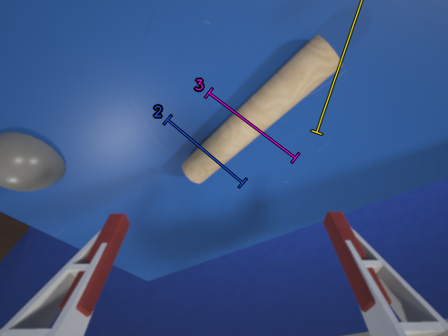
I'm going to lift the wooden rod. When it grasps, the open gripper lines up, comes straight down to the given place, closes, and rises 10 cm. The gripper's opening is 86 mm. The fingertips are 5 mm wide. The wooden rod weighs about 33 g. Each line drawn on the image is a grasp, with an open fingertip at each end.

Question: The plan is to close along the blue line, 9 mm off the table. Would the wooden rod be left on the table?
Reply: No
